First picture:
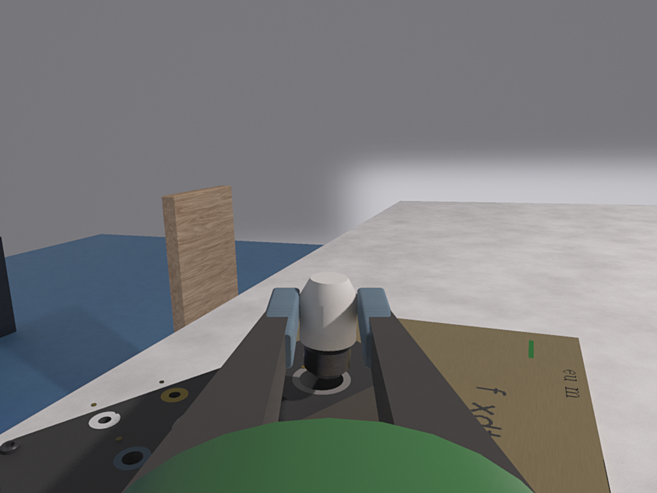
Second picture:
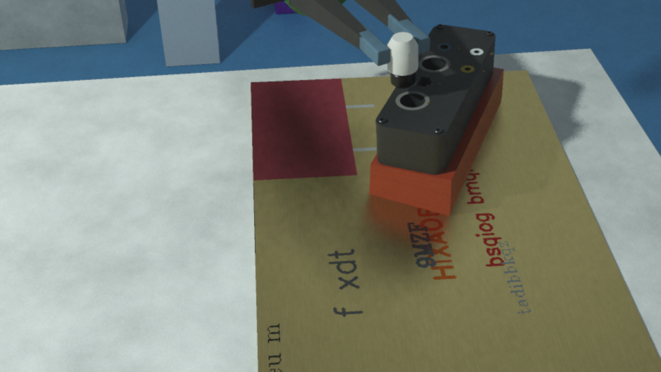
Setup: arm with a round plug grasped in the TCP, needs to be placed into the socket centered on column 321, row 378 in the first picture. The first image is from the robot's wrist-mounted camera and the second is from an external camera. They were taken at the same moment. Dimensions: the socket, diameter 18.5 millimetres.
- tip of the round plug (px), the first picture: (326, 370)
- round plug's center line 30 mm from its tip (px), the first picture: (328, 299)
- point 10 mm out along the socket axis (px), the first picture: (322, 357)
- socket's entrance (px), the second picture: (412, 100)
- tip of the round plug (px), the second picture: (402, 84)
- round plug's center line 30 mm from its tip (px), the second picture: (402, 47)
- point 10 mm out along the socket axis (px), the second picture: (412, 88)
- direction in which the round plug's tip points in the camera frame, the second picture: [0.06, 0.77, 0.63]
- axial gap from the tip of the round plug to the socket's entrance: 9.3 mm
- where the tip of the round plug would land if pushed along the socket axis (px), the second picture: (403, 94)
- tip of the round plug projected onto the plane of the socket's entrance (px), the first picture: (326, 391)
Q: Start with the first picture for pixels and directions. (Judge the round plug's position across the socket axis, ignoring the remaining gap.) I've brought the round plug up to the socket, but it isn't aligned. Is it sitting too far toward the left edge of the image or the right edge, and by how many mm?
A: The right edge, 2.1 mm
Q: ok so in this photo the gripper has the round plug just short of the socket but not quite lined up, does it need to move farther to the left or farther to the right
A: farther to the left
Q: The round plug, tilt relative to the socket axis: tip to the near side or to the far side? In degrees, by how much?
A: 0 degrees
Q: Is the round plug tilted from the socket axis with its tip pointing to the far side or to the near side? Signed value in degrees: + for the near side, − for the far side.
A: 0
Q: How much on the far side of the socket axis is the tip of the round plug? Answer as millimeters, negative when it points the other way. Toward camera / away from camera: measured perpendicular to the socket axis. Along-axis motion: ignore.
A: -10.0
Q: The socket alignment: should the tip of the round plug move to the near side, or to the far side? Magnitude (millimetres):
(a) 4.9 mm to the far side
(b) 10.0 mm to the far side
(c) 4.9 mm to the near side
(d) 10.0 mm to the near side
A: b
